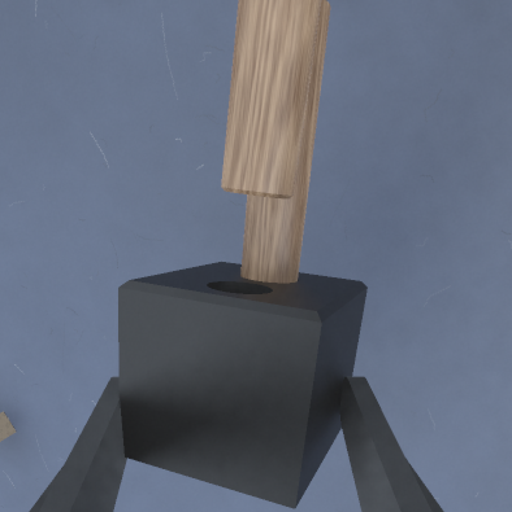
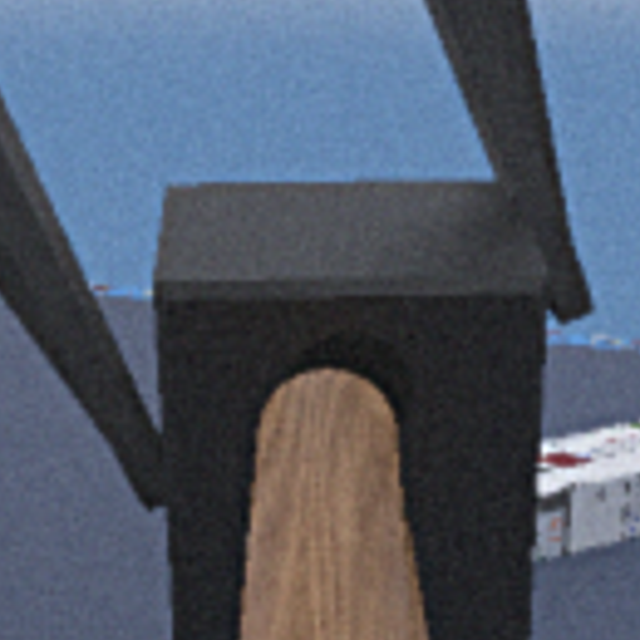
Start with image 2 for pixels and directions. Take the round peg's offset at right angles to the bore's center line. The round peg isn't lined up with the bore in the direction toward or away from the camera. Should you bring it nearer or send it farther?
Farther

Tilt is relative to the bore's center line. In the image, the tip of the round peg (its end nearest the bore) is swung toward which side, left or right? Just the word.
right

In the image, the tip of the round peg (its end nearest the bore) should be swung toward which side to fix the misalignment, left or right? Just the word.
left

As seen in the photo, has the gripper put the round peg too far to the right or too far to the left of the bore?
It has put it too far to the left.

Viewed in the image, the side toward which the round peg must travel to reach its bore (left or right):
Right

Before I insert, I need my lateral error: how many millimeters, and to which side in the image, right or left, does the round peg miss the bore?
3.1 mm, left
